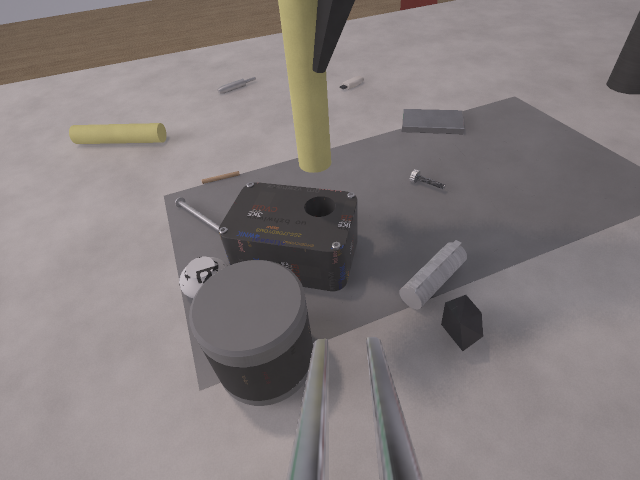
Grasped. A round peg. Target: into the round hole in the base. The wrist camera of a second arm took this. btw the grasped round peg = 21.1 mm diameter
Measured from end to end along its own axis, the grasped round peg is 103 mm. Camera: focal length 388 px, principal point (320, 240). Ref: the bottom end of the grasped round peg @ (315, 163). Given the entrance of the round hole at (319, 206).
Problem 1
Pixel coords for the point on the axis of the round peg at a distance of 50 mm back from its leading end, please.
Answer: (308, 87)

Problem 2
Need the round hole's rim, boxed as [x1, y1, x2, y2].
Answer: [304, 196, 335, 216]

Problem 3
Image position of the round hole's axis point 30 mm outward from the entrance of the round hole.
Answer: (316, 172)

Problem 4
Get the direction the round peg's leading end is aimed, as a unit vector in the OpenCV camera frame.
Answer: [0.07, 0.70, 0.71]

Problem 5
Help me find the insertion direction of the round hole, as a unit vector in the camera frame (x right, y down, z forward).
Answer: [0.07, 0.70, 0.71]

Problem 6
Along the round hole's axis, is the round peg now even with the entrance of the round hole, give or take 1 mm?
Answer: No

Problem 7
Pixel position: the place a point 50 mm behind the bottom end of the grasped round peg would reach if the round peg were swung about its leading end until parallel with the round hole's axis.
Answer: (308, 88)

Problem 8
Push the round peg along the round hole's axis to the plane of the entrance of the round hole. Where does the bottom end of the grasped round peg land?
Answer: (319, 206)

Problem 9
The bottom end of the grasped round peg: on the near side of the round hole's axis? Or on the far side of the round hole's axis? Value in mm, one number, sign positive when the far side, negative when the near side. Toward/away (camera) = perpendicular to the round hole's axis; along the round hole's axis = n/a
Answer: -0.2
